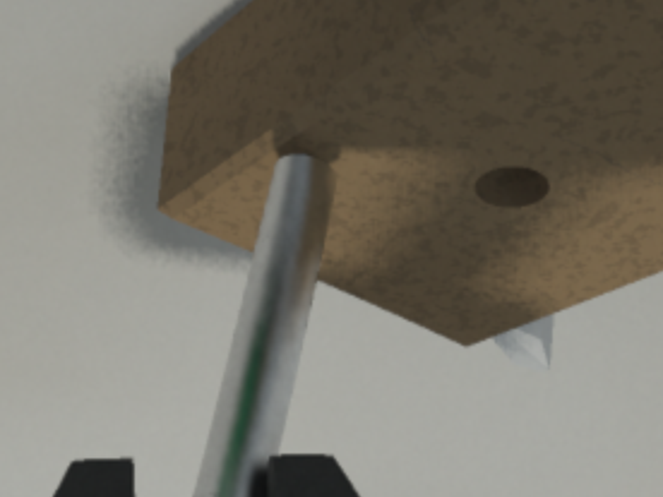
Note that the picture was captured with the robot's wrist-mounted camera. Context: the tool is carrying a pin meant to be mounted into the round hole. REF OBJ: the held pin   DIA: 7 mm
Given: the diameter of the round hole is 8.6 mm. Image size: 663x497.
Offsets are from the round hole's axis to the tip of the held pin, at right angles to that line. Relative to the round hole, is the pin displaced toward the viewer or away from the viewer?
Toward the viewer

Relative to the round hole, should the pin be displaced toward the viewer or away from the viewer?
Away from the viewer

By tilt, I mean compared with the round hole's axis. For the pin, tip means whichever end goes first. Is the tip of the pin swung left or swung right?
It's swung right.

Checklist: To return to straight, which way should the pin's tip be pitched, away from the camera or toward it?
The tip should be pitched 3° toward the camera.

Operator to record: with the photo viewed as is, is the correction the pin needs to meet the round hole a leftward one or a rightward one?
Rightward

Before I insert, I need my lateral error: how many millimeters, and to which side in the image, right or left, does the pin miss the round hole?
22.6 mm, left
